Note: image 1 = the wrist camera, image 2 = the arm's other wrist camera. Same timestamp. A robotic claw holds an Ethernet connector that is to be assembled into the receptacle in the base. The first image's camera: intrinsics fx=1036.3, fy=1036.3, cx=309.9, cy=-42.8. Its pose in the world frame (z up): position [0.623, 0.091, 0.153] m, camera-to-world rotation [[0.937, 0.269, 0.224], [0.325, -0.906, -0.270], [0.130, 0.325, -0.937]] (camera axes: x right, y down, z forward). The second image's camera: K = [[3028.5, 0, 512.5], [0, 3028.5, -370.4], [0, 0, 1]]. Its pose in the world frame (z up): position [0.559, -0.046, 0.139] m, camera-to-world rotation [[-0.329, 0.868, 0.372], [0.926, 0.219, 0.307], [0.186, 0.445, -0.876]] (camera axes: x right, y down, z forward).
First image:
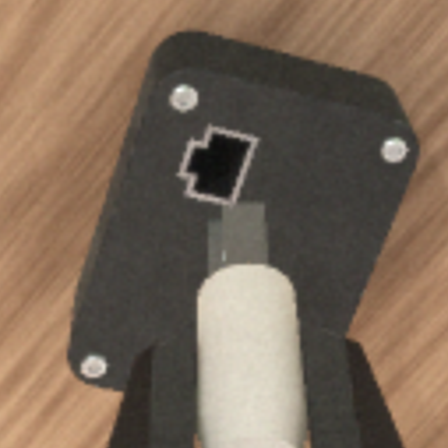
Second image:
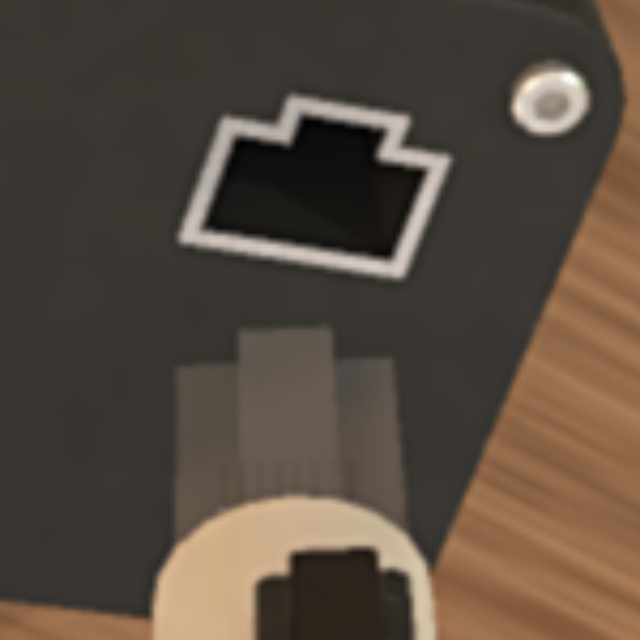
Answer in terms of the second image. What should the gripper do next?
Swing the Ethernet connector's tail end 5° right and 3° farther from the camera, pivoting on its leading end. Twist it 18° clockwise, as seen from its tail end. Move the Ethernet connector 4 mm right and 2 mm closer to the camera. Then slide it straight in.
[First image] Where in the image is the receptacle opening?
(221,166)
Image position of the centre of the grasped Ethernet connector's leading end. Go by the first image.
(243,231)
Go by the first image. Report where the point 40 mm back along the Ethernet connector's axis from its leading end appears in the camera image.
(253,440)
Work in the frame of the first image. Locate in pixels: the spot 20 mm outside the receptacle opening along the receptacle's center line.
(227,233)
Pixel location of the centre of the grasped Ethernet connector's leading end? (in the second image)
(286,407)
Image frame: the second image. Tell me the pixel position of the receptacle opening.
(314,198)
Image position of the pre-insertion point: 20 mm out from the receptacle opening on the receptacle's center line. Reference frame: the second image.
(363,429)
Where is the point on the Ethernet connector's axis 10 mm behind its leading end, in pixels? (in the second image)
(290,533)
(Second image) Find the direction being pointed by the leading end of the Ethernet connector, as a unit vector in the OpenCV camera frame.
[-0.09, -0.42, 0.90]
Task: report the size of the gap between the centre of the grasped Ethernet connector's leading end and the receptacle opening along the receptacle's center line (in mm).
15 mm
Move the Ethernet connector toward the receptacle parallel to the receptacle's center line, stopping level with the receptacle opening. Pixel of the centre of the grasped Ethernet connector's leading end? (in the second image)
(256,241)
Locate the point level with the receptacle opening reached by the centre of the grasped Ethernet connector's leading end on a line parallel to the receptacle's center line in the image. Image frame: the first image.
(237,183)
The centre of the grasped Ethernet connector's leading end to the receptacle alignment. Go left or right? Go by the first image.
left
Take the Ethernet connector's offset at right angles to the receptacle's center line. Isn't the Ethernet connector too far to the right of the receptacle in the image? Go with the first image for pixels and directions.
Yes
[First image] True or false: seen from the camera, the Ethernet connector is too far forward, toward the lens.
False
